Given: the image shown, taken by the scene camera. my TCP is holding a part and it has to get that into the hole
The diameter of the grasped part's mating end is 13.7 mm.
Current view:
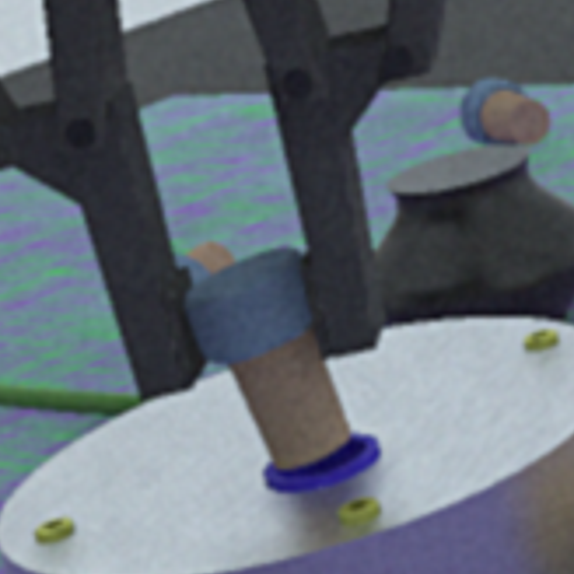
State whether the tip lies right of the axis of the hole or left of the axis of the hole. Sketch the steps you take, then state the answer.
Tip at [313, 448], hole at [320, 457]
Gap along the axis ≈ 2.1 mm
Pushed straight in, it lands at [316, 461]
Its miss has a component of 5.4 px left
Scale that way ≈ 6.73 px/mm
Offset = 5.4 / 6.73 = 0.8 mm
Answer: Left
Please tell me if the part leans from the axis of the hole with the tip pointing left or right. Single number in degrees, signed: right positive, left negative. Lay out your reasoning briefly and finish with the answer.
Tip at [313, 448]
20 mm back along its center line: [262, 326]
If it were straight, that would be at [282, 320]
The difference has a component of 20.3 px left
At about 6.76 px/mm, that's 20.3 / 6.76 = 3.0 mm
Its tail end leans asin(3.0 / 20) = 9° that way, so its tip points right
Answer: 9
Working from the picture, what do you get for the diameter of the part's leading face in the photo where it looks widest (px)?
85
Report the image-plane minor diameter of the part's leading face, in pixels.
22
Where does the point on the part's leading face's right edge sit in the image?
[351, 430]
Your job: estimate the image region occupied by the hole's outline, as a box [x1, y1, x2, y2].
[274, 438, 366, 477]
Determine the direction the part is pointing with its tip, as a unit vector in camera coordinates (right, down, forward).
[0.38, 0.93, 0.03]
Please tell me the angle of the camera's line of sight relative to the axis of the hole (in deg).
72
